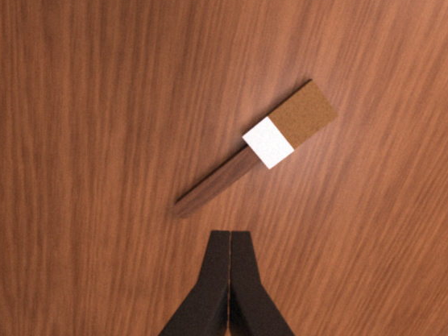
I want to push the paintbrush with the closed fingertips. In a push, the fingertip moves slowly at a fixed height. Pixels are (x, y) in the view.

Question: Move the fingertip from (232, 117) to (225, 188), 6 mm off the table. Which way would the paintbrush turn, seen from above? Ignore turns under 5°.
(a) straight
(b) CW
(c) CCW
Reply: c
